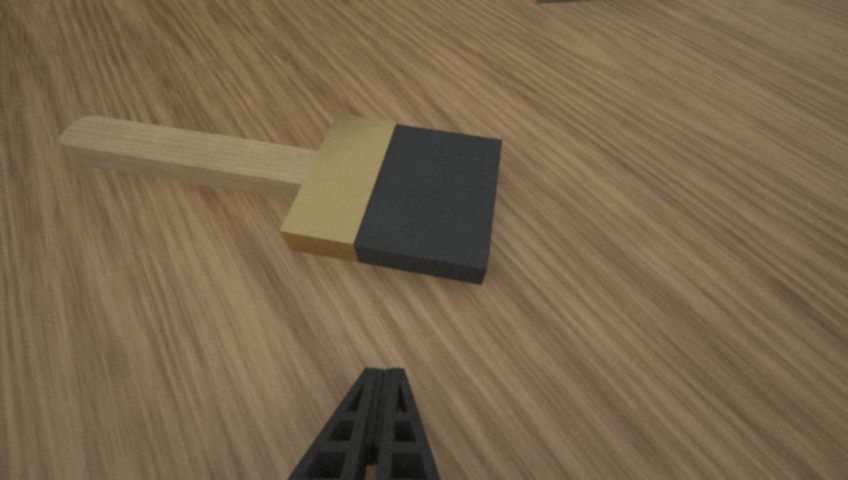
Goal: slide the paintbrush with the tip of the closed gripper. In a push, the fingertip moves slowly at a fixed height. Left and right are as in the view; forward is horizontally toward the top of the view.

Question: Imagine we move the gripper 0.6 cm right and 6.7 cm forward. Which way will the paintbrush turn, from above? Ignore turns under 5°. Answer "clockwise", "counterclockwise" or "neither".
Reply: counterclockwise

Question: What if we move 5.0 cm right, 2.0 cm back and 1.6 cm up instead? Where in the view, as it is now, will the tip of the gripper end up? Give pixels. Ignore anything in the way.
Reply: [595, 457]

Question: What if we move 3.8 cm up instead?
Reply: [370, 338]

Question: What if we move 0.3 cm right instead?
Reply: [395, 377]
